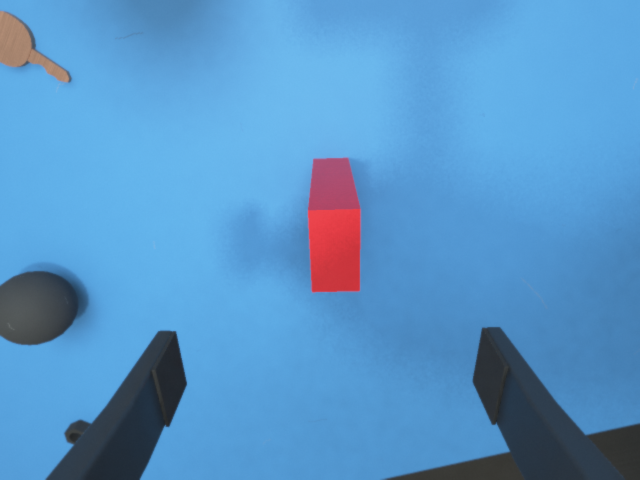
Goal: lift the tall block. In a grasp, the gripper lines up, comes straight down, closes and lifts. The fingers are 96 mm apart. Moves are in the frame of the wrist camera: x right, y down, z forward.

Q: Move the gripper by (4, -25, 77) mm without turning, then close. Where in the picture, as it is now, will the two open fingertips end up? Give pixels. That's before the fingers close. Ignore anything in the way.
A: (240, 267) and (426, 264)

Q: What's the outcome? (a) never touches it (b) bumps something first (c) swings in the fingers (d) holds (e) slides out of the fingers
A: d

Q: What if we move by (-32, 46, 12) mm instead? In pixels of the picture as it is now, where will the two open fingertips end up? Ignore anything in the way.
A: (105, 477) and (373, 476)

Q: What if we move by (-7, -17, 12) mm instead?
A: (172, 301) and (442, 298)

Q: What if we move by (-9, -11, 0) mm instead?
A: (155, 325) and (449, 322)

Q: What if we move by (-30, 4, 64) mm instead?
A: (166, 328) and (363, 325)

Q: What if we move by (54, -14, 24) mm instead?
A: (341, 304) and (591, 300)

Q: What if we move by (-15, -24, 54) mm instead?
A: (190, 271) and (398, 268)

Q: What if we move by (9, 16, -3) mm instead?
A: (208, 410) and (510, 408)

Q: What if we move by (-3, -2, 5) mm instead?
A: (178, 348) and (462, 345)
